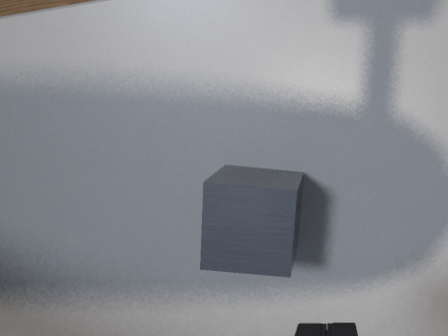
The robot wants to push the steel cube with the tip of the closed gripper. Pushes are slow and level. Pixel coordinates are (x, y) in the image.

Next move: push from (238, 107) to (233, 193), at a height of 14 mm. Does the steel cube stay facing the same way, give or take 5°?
No.
